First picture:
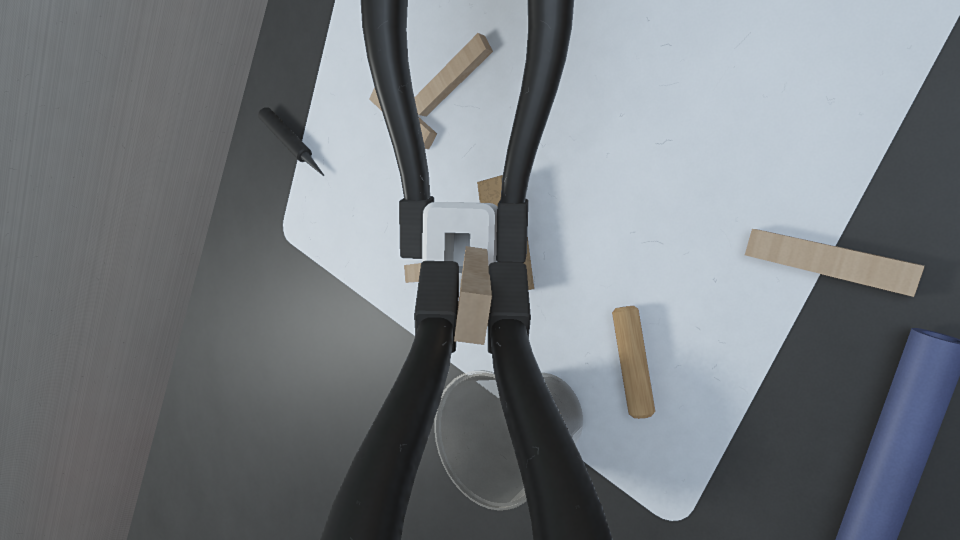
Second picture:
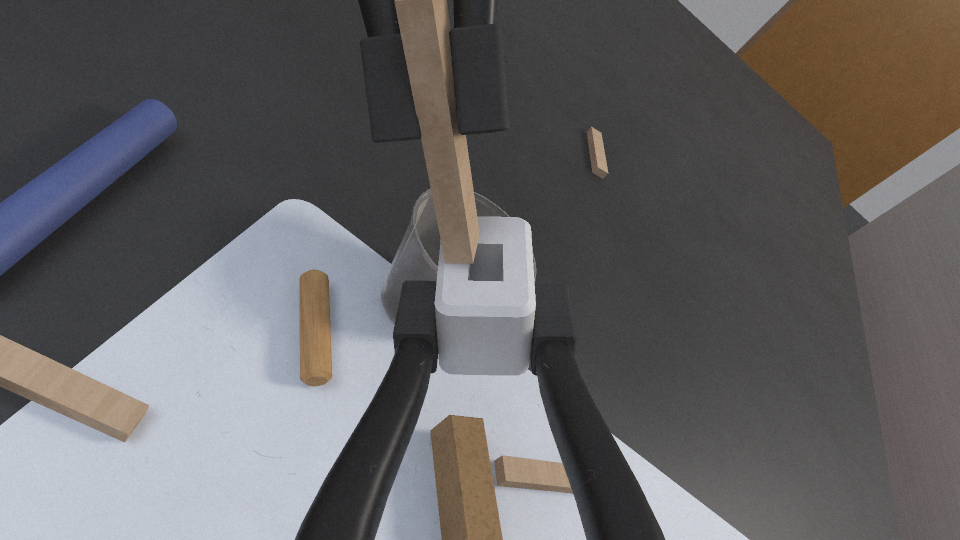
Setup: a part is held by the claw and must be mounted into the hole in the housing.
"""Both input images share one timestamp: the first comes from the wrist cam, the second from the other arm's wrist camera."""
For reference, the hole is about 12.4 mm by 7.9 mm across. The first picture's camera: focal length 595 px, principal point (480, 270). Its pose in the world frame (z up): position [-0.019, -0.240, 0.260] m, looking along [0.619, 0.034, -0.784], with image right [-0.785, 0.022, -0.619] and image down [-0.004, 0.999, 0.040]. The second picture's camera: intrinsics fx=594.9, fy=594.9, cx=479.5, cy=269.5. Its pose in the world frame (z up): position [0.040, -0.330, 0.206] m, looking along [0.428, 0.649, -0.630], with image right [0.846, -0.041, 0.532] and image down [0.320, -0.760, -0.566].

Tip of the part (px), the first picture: (473, 265)
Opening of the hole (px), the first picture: (456, 253)
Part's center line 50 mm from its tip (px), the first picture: (473, 309)
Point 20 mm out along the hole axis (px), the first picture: (445, 259)
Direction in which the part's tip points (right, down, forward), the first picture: [-0.01, -0.21, 0.98]
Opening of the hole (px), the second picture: (486, 261)
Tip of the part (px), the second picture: (463, 248)
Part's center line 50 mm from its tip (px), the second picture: (426, 31)
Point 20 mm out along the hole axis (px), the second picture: (487, 192)
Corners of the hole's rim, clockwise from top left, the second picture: (469, 243), (502, 244), (503, 281), (468, 280)
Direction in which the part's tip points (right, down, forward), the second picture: [0.11, 0.76, 0.64]
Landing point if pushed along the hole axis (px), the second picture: (463, 251)
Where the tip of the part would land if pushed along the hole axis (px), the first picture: (474, 264)
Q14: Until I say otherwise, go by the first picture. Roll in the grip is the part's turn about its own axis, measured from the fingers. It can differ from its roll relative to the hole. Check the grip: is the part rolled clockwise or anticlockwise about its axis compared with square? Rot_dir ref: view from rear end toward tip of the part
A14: Clockwise
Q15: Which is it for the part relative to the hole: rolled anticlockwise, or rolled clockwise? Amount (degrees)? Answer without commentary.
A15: Clockwise, 7°
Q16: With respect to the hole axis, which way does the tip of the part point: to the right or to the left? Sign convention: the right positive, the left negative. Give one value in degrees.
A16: -7
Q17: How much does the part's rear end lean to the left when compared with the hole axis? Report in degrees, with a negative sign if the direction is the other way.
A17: -7
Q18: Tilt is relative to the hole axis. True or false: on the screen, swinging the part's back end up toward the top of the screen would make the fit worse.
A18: False
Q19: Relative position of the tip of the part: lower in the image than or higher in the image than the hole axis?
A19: Lower
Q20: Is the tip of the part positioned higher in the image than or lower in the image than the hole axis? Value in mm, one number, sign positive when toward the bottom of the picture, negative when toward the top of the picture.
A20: 4
